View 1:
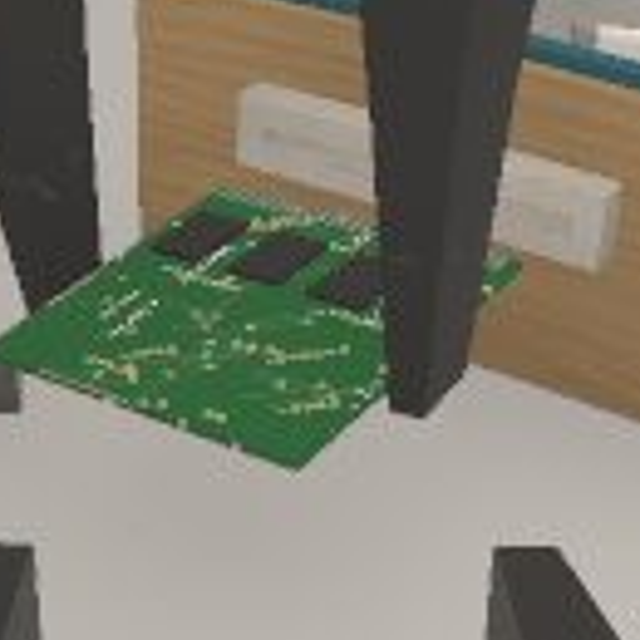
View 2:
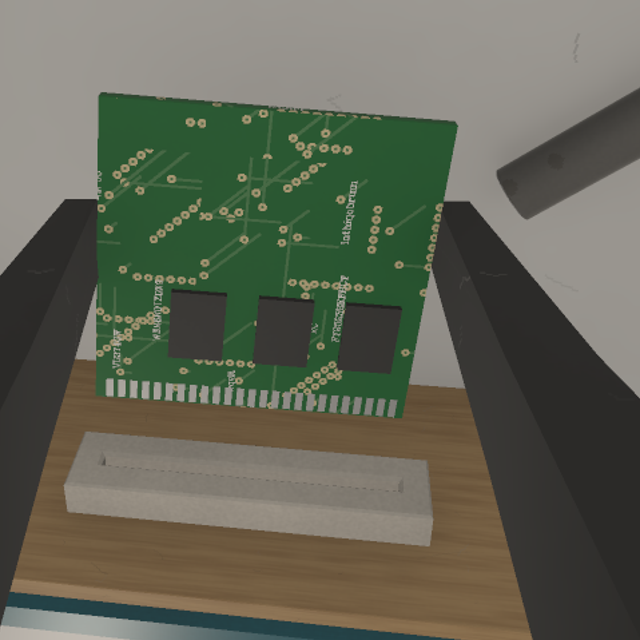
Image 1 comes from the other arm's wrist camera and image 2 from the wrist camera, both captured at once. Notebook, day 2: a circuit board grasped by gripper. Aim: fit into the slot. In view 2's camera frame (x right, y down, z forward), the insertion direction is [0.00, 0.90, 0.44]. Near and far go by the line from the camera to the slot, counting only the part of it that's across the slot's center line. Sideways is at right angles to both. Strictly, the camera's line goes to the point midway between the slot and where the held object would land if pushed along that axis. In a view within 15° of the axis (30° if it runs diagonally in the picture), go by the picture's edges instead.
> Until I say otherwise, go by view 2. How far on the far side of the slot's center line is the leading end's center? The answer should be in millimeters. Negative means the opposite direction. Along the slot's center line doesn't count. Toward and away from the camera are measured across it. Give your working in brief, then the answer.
View 2: leading end at [249, 404], slot at [248, 471]
View 1: leading end at [365, 224], slot at [409, 180]
Let g be the gap along the axis, d the offset away from view 2's camera, and s the offset to the right in view 2
s ≈ 0.2 mm
In view 2 it looks 10.5 mm out along the axis: 0.67 g + 0.74 d = 10.5
In view 1 it looks 1.2 mm across the axis (down is positive): 0.75 d - 0.66 s = 1.2
Solving: g = 13.7 mm, d = 1.8 mm
So: +1.8
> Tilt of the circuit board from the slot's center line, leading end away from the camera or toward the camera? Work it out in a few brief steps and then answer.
If it were straight, the circuit board would be seen about 46° from end-on
It's seen about 50° from end-on
Its back end leans 50 - 46 = 4° away from the camera, so its leading end points toward the camera
So: toward
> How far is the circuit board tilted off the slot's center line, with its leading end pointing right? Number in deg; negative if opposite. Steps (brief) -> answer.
Leading end at [249, 404]
50 mm back along its center line: [276, 134]
If it were straight, that would be at [247, 141]
The difference has a component of 28.9 px right
At about 6.84 px/mm, that's 28.9 / 6.84 = 4.2 mm
Its back end leans asin(4.2 / 50) = 5° that way, so its leading end points left
So: -5
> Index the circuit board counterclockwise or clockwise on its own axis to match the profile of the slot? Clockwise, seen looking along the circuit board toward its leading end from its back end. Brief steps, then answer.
Across its leading end, its midline runs from [100, 393] to [397, 415]
Matched to the slot, that would run from [103, 384] to [398, 426]
So it's rolled about 6° counterclockwise
So: clockwise
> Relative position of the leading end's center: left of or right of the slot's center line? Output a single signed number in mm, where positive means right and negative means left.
+0.2
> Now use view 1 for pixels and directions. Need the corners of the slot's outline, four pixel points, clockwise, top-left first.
[264, 132], [566, 221], [565, 233], [264, 144]
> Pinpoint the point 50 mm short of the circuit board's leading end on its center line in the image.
[147, 389]
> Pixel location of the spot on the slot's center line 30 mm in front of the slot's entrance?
[309, 257]
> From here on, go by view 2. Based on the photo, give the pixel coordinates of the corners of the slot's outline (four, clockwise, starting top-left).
[105, 453], [398, 479], [398, 489], [102, 462]
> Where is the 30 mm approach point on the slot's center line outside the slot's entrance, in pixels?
[247, 335]
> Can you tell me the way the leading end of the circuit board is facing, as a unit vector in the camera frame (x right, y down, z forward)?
[-0.08, 0.92, 0.38]
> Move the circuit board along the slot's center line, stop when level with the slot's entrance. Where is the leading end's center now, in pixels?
[249, 462]
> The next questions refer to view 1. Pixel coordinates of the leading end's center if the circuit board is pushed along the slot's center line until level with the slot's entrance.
[408, 190]
